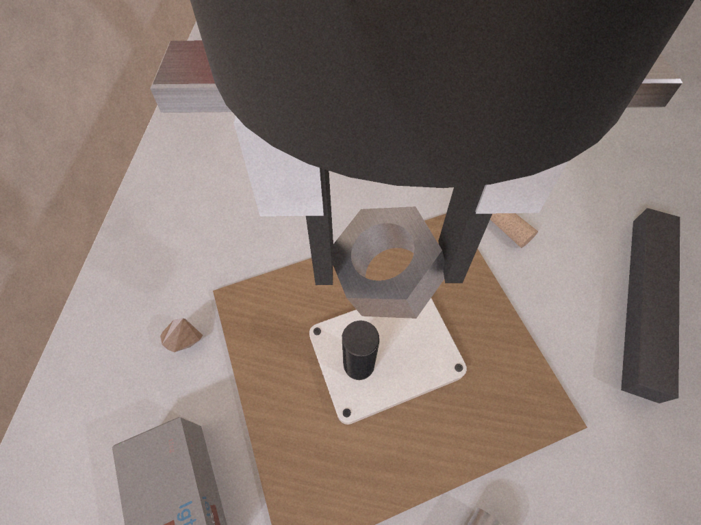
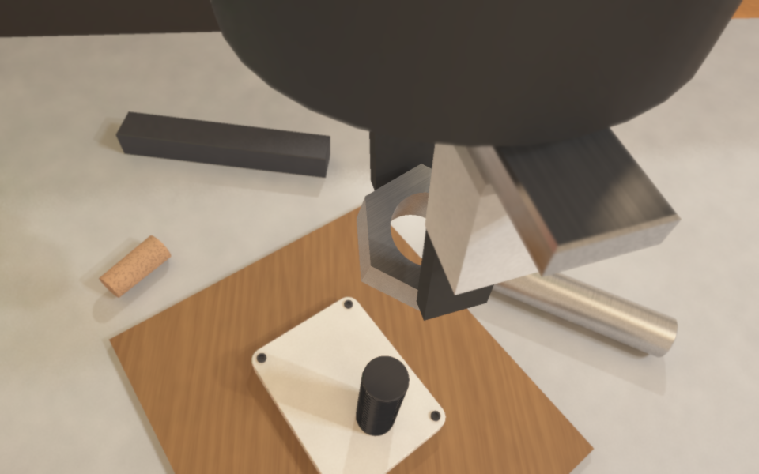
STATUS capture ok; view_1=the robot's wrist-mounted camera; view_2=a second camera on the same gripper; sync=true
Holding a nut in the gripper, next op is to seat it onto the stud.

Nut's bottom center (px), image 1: (393, 273)
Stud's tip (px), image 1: (360, 337)
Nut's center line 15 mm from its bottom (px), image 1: (383, 253)
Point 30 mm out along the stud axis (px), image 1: (362, 316)
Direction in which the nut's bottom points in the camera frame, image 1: [0.30, 0.44, 0.84]
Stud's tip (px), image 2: (386, 377)
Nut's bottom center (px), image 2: (413, 247)
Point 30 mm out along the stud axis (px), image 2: (394, 348)
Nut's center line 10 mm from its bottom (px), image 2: (422, 237)
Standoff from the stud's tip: 79 mm
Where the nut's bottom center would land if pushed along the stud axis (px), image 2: (386, 353)
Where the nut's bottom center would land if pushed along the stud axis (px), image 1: (379, 343)
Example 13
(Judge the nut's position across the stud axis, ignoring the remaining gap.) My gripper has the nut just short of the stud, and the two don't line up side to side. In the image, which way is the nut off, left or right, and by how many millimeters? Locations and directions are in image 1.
Right, 10 mm
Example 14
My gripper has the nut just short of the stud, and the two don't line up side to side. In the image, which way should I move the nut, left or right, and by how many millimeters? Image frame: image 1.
Left, 10 mm
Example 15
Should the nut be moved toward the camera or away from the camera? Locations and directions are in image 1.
away from the camera
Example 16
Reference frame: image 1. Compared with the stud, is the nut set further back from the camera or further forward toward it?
Further forward
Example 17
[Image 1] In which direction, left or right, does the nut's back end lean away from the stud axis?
Left
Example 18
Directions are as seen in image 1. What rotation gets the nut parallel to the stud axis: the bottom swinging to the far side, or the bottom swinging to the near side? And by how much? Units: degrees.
Near side, 3°
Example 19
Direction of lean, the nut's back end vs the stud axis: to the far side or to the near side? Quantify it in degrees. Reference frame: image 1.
Near side, 3°
